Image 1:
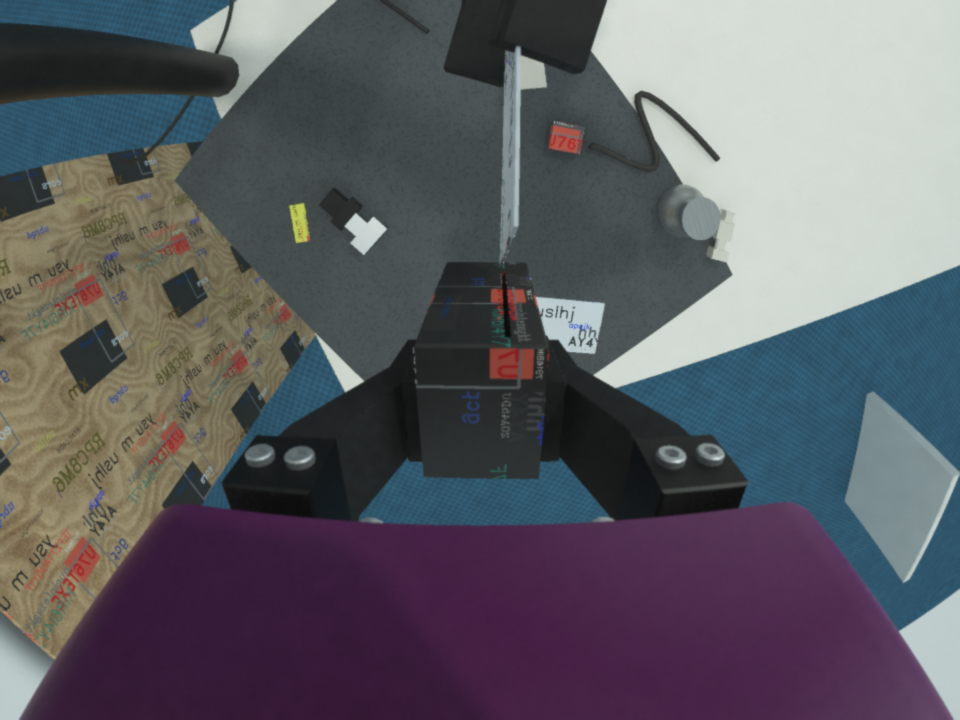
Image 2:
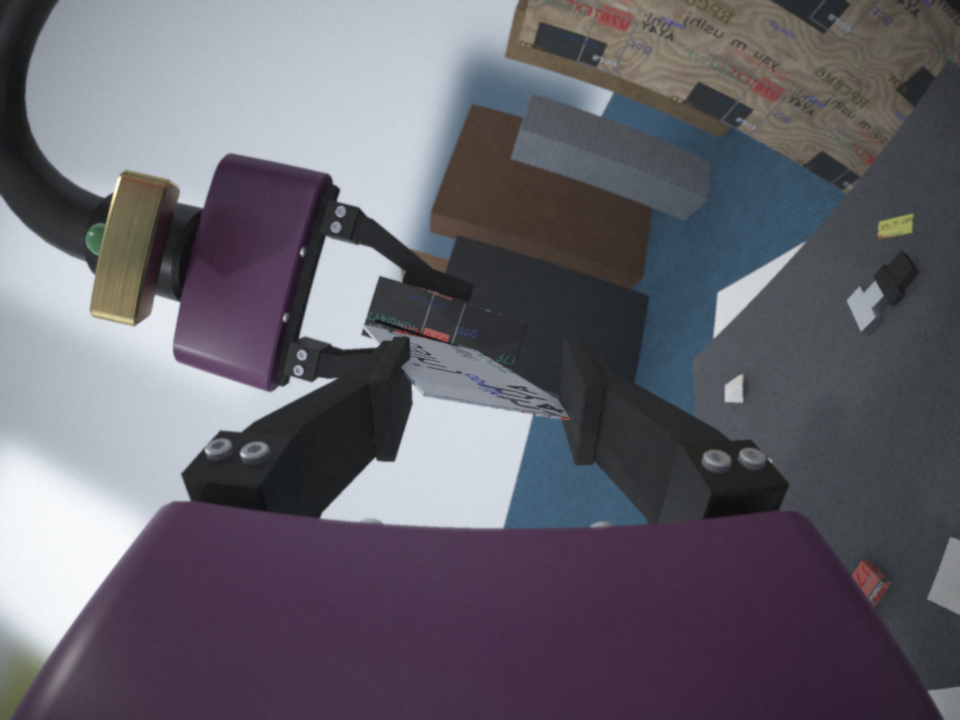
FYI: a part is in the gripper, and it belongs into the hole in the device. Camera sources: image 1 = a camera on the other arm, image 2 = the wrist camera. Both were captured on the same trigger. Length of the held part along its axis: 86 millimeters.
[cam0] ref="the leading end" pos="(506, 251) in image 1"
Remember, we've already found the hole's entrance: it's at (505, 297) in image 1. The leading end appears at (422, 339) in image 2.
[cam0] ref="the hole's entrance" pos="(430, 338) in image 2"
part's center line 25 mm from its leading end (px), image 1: (509, 162)
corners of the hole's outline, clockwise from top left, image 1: (501, 272), (505, 272), (511, 335), (504, 335)
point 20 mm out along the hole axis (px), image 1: (506, 225)
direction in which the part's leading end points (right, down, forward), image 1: [-0.03, 1.00, 0.05]
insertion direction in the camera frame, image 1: [0.00, 0.90, 0.44]
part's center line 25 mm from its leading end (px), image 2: (441, 353)
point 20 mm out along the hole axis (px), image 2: (427, 342)
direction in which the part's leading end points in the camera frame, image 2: [-0.41, -0.26, 0.88]
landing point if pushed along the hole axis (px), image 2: (424, 336)
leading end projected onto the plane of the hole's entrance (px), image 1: (505, 301)
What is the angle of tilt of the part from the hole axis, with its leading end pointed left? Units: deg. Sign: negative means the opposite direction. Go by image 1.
1
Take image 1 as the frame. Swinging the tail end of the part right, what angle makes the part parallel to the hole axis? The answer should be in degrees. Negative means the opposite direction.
-1
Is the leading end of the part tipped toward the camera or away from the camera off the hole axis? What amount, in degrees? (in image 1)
24° toward
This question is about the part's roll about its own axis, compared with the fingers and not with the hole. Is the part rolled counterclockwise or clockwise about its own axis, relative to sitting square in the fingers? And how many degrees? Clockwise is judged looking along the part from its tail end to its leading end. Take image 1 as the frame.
17° clockwise
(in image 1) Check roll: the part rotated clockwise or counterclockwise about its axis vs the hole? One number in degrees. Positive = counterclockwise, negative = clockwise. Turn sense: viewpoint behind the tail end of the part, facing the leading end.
2
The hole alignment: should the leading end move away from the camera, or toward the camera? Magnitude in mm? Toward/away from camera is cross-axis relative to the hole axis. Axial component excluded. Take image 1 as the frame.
2.7 mm away
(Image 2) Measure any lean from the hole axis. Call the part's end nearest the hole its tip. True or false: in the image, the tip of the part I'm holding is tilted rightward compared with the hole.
False
